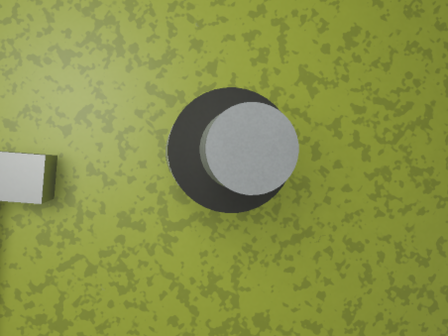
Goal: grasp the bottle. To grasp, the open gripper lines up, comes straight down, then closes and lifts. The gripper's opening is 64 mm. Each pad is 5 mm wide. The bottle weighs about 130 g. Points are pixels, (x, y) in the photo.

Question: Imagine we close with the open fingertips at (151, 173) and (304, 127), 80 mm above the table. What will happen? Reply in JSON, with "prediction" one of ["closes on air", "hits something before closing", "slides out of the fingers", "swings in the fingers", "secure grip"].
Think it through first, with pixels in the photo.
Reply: Way in: clear.
The fingers overlap it by 40 mm from their tips.
Width at the pads: 48 mm
Once gripped, the pads press on it head-on.
Weight: about 130 g
Center of mass: (218, 151), 1 mm horizontally from the middle of where it's gripped
The pads can hold that.
Answer: {"prediction": "secure grip"}
